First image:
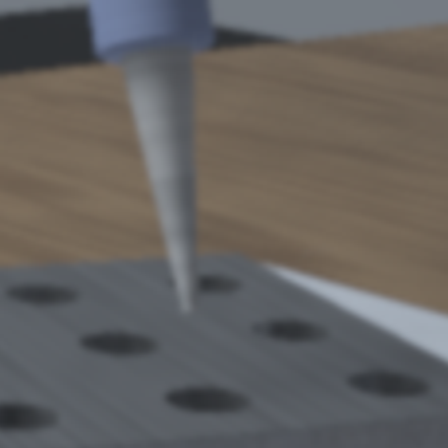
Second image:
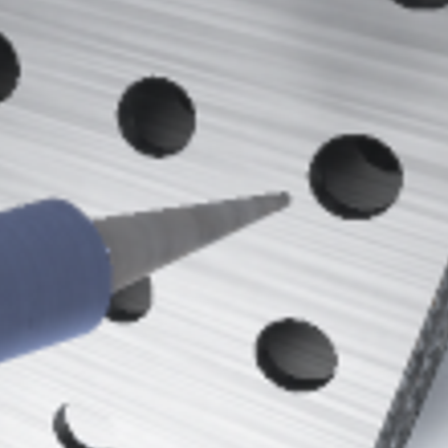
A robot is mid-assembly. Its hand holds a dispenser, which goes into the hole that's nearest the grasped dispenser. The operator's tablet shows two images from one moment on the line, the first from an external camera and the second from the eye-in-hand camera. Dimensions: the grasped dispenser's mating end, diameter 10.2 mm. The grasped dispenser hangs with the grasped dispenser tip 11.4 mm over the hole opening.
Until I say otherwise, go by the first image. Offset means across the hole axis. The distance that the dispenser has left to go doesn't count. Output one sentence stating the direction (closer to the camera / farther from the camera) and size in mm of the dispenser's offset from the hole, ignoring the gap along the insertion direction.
The dispenser is 4.2 mm farther from the camera.

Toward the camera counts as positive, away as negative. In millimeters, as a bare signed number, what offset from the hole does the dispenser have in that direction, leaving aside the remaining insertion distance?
-4.2

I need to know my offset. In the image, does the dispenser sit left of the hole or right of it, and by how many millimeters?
Left of it, 3.1 mm

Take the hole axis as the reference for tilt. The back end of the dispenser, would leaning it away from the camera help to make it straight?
No

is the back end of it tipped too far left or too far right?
left

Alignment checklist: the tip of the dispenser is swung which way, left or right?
right
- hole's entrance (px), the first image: (207, 400)
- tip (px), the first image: (191, 310)
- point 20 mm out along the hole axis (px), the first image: (216, 259)
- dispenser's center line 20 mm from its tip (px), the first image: (172, 168)
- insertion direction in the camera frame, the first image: [-0.04, 0.97, 0.25]
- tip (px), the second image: (284, 199)
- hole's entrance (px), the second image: (354, 177)
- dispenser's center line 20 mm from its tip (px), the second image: (171, 234)
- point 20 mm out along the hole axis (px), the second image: (302, 229)
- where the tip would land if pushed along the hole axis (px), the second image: (315, 171)
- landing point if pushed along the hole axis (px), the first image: (186, 389)
